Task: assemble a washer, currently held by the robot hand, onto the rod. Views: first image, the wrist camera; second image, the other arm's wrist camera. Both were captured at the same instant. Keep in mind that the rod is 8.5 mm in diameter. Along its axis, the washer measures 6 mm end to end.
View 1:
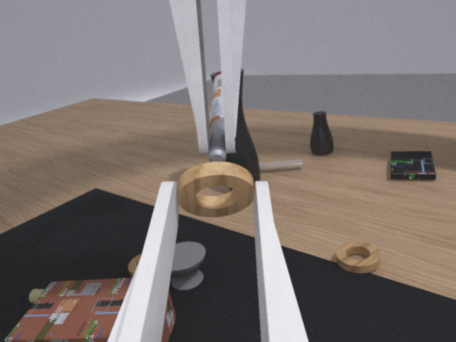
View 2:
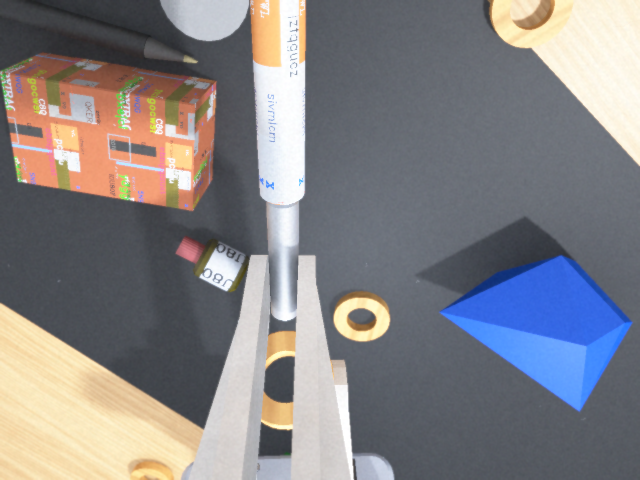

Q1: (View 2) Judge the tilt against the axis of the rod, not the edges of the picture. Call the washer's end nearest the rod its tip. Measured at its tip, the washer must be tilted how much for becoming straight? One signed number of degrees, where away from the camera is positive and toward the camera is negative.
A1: +25°
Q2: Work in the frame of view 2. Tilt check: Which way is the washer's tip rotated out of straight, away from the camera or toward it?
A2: The tip is rotated 25° toward the camera.
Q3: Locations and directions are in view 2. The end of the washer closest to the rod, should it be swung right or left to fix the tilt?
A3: It should be swung right.
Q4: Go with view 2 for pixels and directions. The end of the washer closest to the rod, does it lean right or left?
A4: It leans left.
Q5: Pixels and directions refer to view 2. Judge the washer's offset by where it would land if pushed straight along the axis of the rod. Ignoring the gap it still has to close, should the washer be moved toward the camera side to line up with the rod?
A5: No
